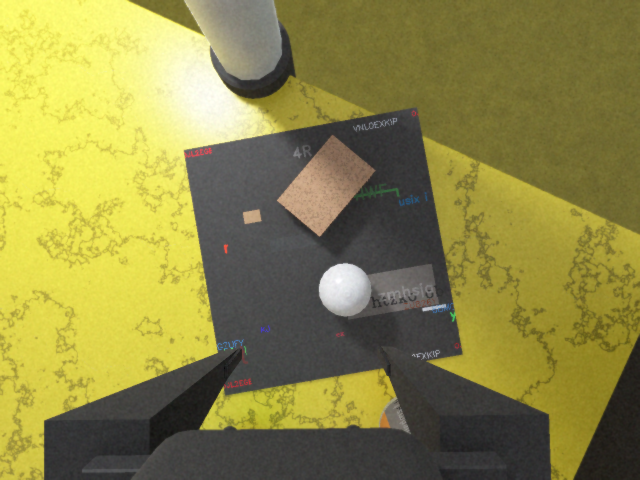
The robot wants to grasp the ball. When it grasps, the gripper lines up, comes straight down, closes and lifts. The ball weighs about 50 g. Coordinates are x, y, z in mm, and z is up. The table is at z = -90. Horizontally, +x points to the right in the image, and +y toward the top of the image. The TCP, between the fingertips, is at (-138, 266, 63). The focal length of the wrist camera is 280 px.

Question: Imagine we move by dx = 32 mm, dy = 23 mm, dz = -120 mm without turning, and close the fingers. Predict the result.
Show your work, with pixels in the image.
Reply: Open fingertips: (307, 285) and (386, 284)
Their height above the table: 32 mm
Way in: clear.
The fingers overlap it by 22 mm from their tips.
Width at the pads: 51 mm
Once gripped, the pads press on it about 15° from head-on.
Weight: about 50 g
Center of mass: (345, 289), 6 mm horizontally from the middle of where it's gripped
The pads can hold that.
Answer: It's held firmly, and lifts cleanly.

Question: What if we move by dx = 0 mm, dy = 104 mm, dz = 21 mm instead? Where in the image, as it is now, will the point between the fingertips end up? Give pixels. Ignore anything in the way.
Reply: (307, 170)

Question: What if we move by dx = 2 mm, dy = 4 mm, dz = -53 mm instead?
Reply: (315, 320)
